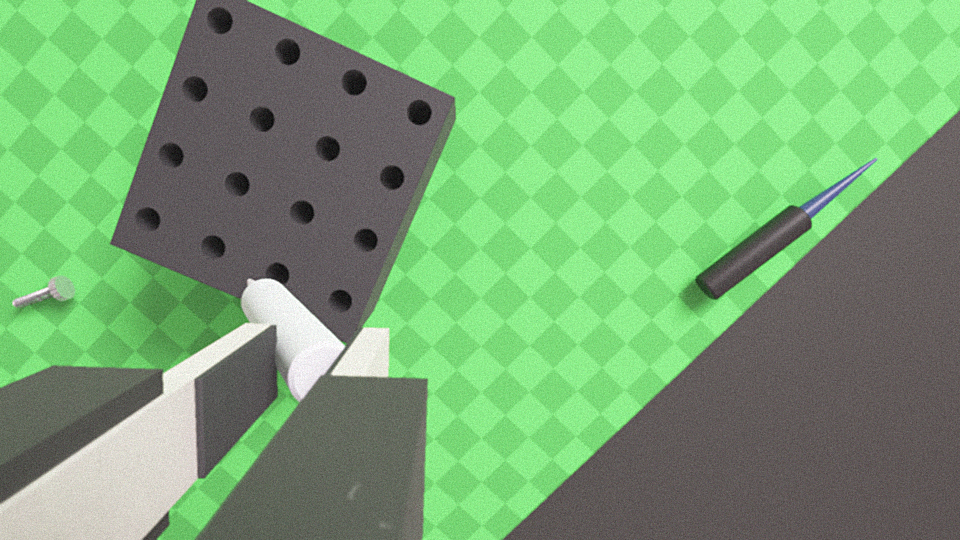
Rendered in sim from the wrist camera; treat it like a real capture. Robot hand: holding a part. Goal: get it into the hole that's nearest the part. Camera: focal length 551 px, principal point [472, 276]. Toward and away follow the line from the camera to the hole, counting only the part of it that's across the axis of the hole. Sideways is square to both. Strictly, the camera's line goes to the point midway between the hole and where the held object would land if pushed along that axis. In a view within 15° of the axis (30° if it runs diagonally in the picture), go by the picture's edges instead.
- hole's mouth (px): [277, 274]
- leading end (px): [249, 281]
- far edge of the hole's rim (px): [266, 279]
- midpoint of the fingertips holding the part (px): [318, 362]
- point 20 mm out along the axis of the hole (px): [258, 283]
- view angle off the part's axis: 13°
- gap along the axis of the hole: 0.7 cm
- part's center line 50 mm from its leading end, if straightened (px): [181, 310]
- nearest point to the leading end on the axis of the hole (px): [271, 277]
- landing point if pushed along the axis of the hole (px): [256, 278]
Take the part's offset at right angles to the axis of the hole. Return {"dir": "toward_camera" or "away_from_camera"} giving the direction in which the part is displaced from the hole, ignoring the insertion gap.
{"dir": "away_from_camera"}
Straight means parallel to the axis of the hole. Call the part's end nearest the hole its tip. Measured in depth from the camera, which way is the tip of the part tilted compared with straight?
Away from the camera
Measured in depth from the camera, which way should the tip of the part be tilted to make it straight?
Toward the camera
